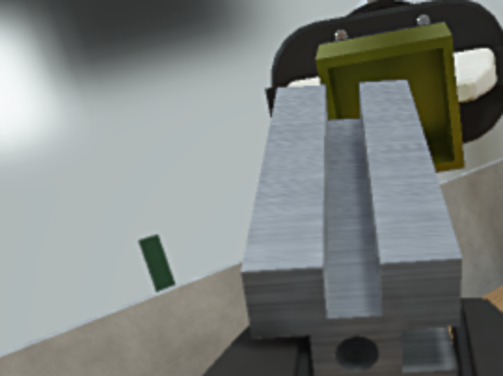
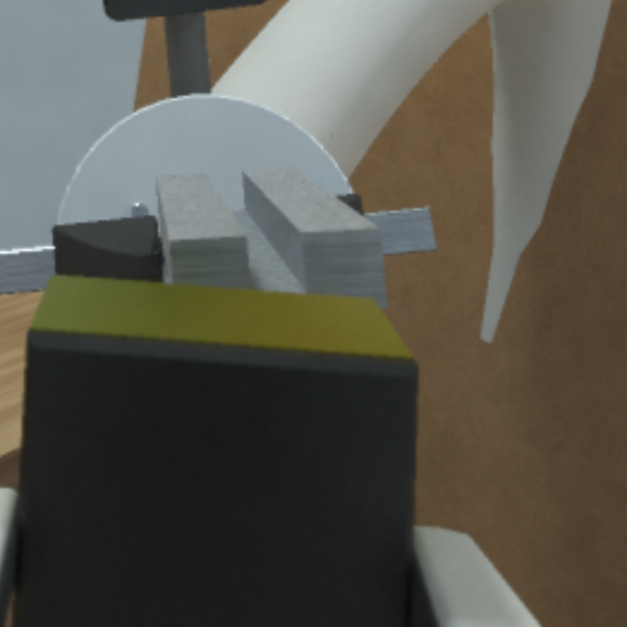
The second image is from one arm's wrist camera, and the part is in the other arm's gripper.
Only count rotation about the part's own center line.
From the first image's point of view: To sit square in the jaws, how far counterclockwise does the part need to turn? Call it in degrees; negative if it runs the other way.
-2.8

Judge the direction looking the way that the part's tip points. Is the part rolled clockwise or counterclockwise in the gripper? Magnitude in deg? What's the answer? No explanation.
Counterclockwise, 2.8°

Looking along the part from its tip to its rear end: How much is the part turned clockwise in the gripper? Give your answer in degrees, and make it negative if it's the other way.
2.8
